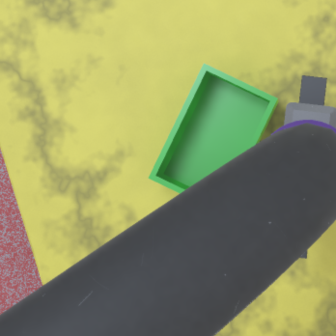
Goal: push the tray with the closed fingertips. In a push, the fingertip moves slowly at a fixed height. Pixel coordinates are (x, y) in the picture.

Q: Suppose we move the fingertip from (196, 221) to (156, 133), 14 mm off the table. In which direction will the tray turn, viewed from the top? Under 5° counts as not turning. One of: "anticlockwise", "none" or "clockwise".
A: clockwise
